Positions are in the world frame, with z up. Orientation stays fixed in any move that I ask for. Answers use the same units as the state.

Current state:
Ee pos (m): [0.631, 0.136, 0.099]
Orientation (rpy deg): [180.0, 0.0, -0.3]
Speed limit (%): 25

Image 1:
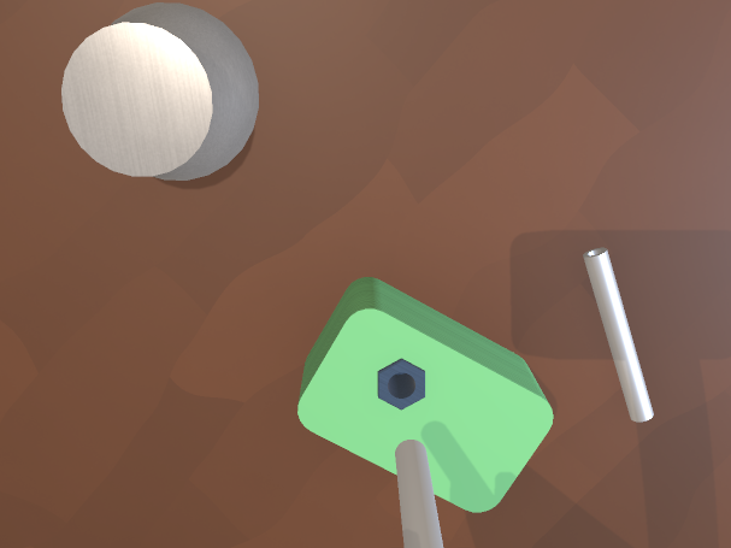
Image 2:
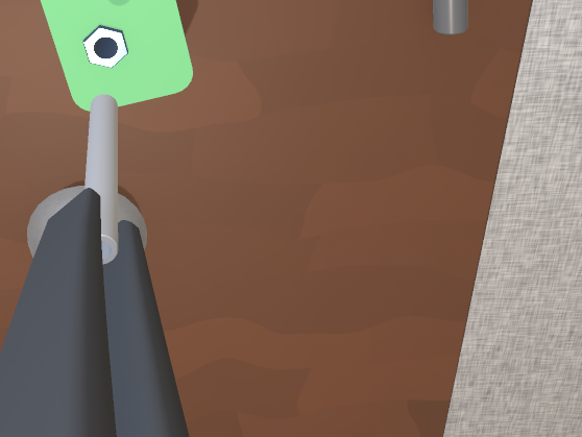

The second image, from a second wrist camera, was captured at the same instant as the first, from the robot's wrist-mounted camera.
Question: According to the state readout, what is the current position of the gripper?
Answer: [0.631, 0.136, 0.099]

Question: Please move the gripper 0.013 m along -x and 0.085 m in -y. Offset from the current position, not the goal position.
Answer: [-0.013, -0.085, 0.000]
